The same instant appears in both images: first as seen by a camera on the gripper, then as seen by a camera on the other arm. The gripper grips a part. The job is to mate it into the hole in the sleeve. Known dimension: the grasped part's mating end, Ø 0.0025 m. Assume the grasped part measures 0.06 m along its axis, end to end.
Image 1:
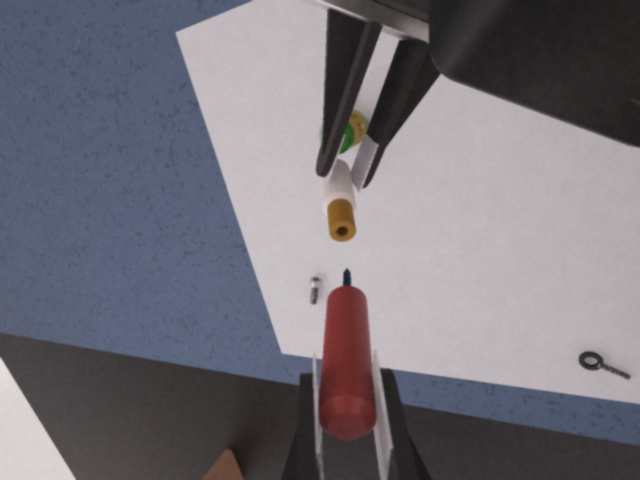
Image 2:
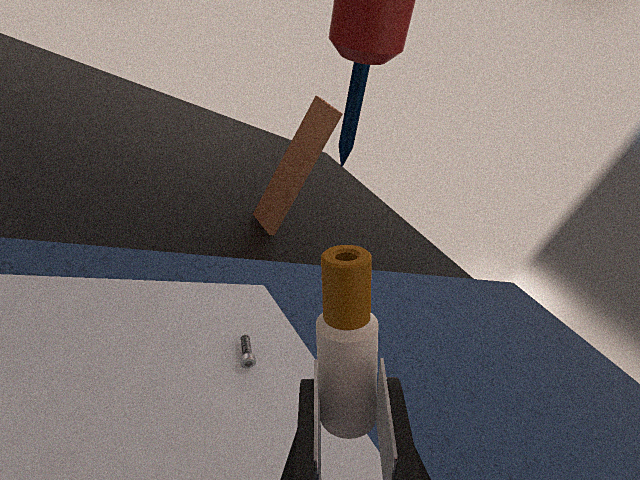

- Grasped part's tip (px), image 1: (347, 268)
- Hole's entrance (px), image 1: (342, 232)
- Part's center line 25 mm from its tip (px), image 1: (347, 314)
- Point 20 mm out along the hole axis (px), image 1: (347, 274)
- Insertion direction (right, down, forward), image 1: [-0.03, -0.63, 0.78]
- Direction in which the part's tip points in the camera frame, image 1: [0.07, -0.40, 0.91]
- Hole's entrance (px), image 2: (346, 254)
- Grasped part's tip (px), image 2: (341, 166)
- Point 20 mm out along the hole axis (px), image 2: (344, 144)
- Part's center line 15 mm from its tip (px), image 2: (359, 76)
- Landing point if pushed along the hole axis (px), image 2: (343, 251)
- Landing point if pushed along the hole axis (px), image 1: (342, 235)
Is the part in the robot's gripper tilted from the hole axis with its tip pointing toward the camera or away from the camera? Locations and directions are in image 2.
Away
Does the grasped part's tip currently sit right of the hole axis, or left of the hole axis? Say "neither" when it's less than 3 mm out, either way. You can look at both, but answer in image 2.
neither
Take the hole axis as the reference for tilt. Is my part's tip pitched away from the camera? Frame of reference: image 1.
Yes.
